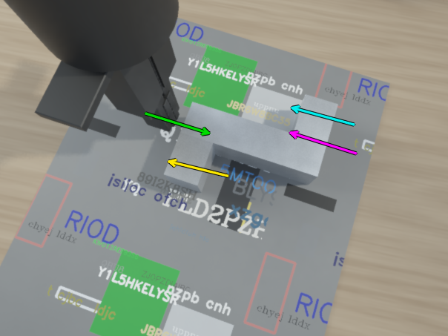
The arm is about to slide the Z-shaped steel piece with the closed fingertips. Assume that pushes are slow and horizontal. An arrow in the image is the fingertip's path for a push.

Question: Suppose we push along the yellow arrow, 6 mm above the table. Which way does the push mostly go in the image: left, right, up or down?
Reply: left

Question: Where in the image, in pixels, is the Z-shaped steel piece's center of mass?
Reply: (252, 144)

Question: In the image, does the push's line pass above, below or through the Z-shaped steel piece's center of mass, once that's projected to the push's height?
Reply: Below it

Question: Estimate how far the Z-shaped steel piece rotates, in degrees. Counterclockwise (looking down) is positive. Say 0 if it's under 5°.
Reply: -15
